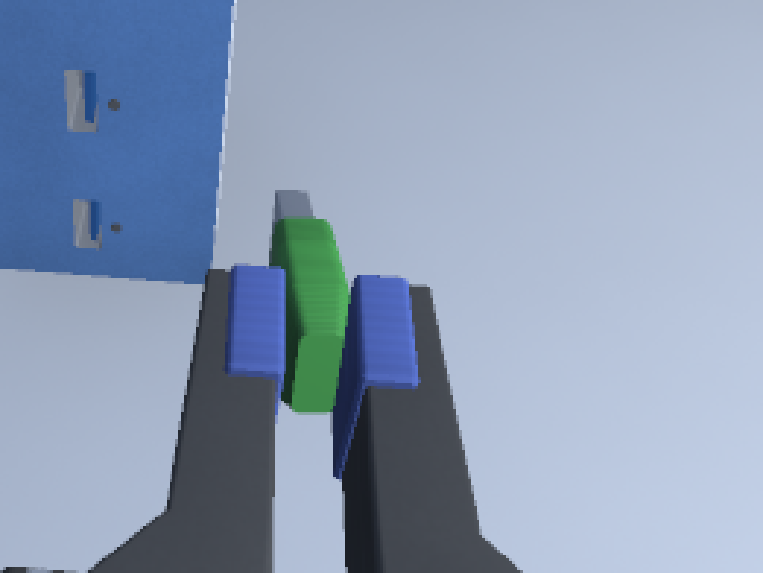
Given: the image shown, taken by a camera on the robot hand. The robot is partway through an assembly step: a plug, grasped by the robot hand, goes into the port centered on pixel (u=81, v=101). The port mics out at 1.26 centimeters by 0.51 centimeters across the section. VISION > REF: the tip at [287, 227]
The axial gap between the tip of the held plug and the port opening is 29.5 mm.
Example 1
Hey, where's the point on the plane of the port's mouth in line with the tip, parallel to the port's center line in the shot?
[288, 98]

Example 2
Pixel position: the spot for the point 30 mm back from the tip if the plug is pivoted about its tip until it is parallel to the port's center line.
[286, 403]

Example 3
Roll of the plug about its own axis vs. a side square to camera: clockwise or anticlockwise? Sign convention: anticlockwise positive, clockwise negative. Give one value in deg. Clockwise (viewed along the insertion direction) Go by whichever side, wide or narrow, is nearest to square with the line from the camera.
-15

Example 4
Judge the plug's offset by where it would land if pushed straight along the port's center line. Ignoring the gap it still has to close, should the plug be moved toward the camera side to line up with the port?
No

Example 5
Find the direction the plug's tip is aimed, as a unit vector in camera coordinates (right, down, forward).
[-0.03, -0.51, 0.86]

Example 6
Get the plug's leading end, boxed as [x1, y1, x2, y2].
[268, 189, 307, 263]

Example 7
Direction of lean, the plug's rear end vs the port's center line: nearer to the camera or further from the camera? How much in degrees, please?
Nearer, 15 degrees

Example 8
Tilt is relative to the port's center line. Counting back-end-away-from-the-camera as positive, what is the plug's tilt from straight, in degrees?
-15 degrees

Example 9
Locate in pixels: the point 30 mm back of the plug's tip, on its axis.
[313, 358]

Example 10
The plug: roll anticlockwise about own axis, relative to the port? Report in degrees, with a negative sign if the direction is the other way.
0

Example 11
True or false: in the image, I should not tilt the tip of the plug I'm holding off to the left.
True

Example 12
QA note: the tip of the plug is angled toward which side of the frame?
Left
